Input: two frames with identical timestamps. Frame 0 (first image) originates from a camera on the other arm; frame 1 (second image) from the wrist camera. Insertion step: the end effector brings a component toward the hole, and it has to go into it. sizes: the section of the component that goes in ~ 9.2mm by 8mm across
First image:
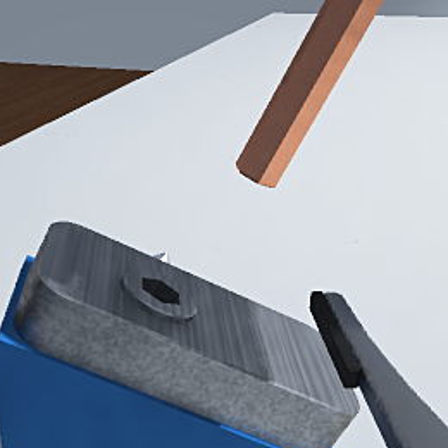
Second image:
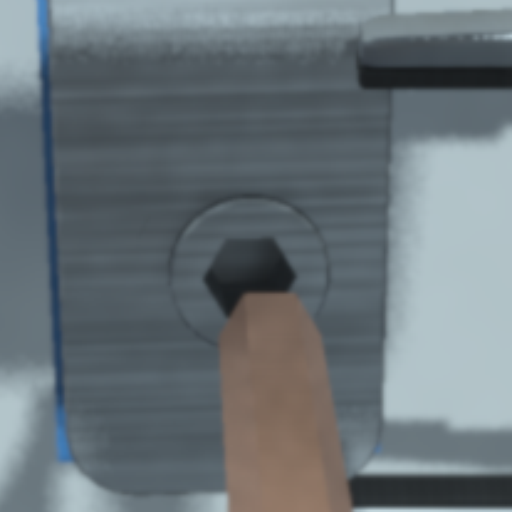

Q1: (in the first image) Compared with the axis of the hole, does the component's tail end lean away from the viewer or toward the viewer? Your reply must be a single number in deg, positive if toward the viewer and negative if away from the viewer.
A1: -2

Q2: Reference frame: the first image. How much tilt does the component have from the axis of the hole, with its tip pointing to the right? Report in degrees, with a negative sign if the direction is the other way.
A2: 1

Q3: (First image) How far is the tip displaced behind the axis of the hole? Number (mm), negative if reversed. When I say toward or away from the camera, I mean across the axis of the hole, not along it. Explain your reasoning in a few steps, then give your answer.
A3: The first image: tip at (253, 177), hole at (160, 291)
The second image: tip at (269, 333), hole at (249, 278)
Let g be the gap along the axis, d the offset away from the first image's camera, and s the offset to the right in the first image
s ≈ 4.9 mm
In the first image it looks 27.9 mm out along the axis: 0.91 g + 0.41 d - 0.01 s = 27.9
In the second image it looks 0.7 mm across the axis (right is positive): -0.9 d + 0.45 s = 0.7
Solving: g = 30.0 mm, d = 1.7 mm
Answer: 1.7
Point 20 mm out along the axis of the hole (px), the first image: (206, 210)
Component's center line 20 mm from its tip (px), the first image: (307, 82)
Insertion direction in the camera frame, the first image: [-0.43, 0.81, 0.41]
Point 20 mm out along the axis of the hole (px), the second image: (264, 347)
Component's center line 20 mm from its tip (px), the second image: (279, 421)
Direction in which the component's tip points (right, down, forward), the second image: [0.02, -0.42, 0.91]
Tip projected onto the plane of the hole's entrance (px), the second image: (247, 230)
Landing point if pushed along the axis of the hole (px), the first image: (182, 299)
